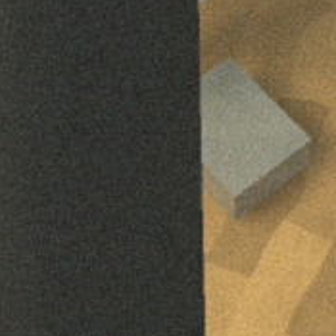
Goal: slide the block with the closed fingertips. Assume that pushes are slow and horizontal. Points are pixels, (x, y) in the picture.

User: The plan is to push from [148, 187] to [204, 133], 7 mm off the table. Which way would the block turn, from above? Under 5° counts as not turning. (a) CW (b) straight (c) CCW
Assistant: a
